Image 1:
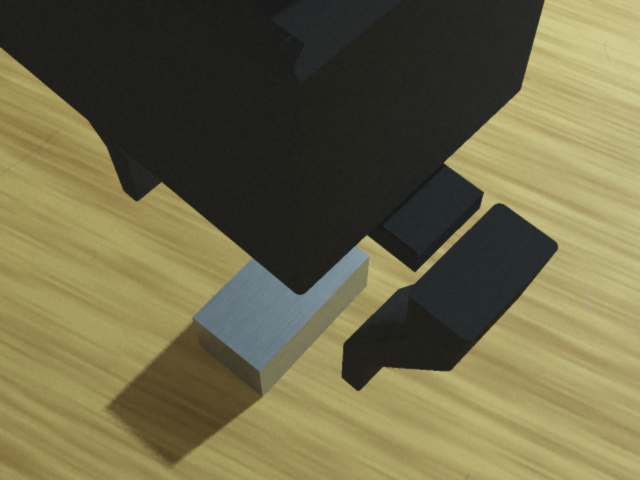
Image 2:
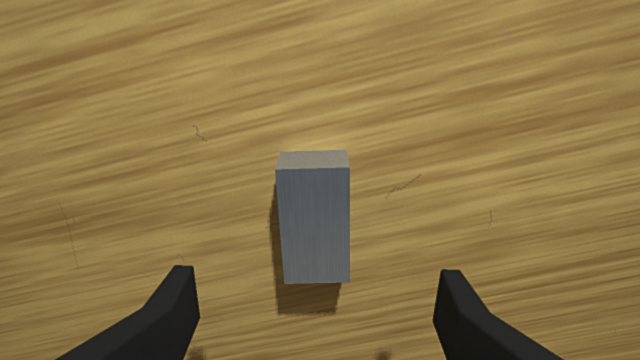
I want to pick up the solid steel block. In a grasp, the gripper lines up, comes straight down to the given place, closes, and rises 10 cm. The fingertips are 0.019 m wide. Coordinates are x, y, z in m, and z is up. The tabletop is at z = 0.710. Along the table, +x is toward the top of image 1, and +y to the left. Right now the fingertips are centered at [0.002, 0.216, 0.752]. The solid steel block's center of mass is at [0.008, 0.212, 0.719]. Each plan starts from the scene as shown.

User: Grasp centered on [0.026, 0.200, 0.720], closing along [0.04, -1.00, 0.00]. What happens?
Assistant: It slips out as the fingers close.

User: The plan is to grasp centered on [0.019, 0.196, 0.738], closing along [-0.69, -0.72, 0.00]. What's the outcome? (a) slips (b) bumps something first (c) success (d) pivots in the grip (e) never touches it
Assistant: e

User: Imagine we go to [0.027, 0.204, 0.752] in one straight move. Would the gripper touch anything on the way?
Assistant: No

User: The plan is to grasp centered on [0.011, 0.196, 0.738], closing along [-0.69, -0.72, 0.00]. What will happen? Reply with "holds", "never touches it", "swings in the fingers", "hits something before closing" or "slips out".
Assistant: never touches it

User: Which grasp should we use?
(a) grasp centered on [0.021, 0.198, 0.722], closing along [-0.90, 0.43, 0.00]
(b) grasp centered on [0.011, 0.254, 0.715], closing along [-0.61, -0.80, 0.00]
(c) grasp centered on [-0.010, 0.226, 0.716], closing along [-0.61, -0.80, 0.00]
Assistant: (c)

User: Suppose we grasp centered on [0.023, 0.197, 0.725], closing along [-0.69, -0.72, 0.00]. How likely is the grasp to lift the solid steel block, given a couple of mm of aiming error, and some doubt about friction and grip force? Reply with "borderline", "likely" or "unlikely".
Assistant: borderline

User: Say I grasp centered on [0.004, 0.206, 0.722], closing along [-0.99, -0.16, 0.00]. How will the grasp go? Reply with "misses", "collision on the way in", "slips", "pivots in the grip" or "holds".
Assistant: holds

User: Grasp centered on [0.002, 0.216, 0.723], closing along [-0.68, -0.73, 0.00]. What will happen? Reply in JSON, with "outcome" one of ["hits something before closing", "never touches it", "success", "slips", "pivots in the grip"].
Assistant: {"outcome": "success"}
